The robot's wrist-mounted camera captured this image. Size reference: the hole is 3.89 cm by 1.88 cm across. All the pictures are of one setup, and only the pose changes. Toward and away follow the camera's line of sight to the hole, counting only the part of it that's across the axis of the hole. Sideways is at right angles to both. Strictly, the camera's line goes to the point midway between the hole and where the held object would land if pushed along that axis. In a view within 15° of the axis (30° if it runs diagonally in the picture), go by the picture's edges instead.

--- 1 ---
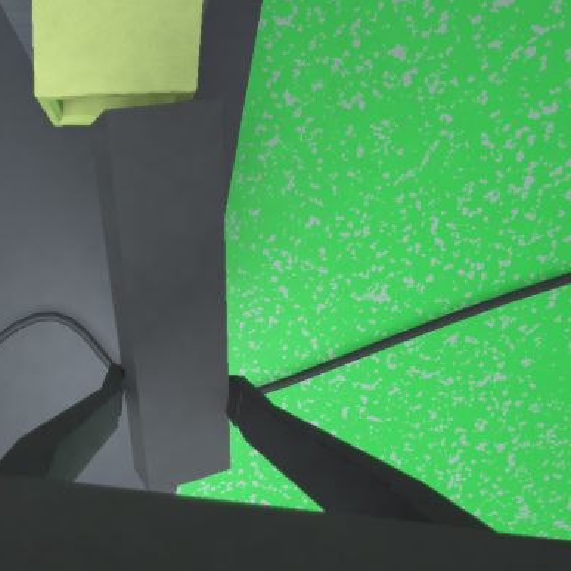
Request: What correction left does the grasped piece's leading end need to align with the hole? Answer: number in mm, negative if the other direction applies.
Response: 12
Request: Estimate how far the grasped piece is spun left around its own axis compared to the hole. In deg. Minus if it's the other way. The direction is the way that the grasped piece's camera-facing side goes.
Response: -20.3
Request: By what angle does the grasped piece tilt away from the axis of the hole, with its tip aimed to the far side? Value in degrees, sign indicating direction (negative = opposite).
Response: -5.5
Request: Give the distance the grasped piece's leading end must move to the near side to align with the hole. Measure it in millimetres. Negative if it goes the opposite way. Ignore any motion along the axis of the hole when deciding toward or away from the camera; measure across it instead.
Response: -9
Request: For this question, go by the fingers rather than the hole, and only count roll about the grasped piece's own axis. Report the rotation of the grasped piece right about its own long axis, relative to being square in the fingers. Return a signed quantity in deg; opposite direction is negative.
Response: 21.0

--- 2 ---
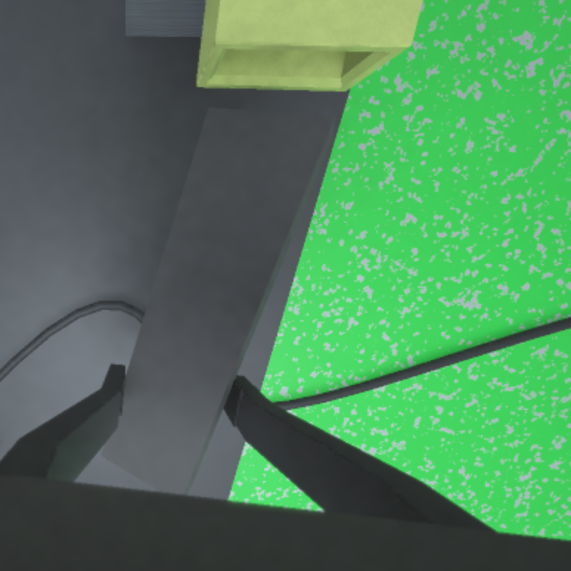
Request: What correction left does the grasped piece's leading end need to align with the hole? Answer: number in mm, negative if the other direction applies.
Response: -2
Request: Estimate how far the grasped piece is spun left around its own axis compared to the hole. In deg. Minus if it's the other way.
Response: 26.8
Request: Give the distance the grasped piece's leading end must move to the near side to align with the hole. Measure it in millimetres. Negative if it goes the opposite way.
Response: 8
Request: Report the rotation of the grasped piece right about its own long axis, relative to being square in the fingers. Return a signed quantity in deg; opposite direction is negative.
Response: -26.8
